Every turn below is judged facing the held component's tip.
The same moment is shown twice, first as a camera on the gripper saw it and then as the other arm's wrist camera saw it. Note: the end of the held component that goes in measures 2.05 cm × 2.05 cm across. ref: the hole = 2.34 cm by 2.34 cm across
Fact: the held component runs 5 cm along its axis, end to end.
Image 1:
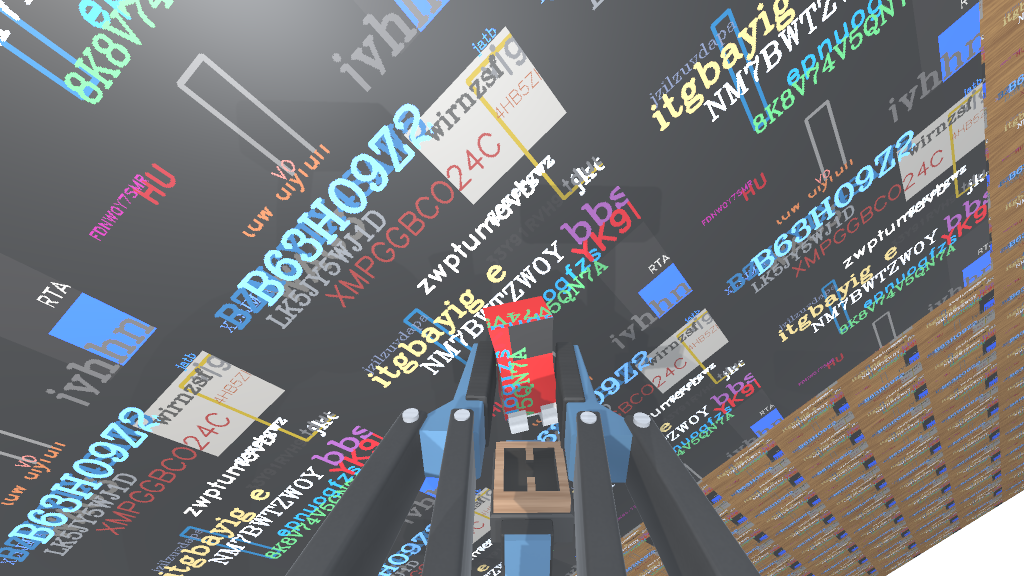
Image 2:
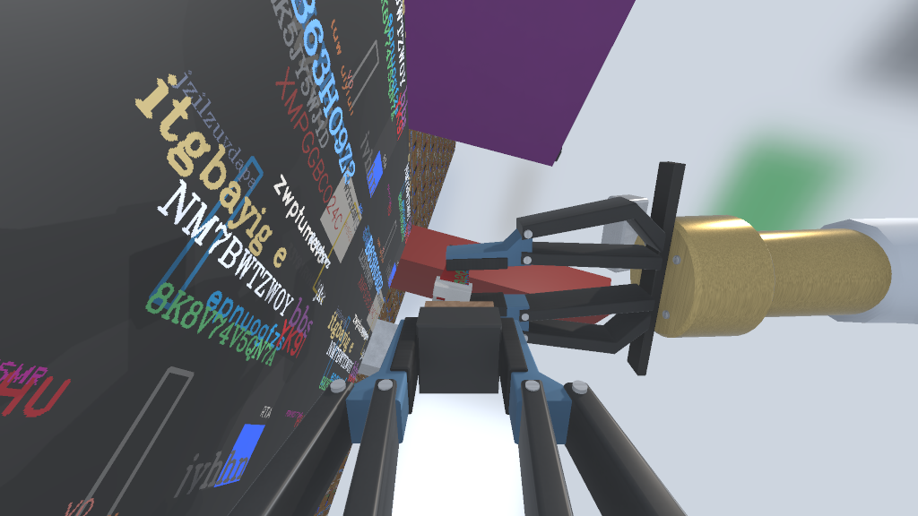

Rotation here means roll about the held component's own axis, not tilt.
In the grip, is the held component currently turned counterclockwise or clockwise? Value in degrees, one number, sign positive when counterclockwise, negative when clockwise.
-13

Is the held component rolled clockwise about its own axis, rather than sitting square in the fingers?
Yes
